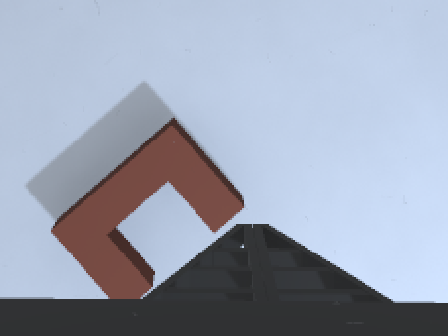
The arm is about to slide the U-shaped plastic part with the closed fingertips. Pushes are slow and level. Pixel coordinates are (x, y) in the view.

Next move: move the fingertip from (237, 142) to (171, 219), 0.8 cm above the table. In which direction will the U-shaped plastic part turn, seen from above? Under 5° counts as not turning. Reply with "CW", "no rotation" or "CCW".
CW
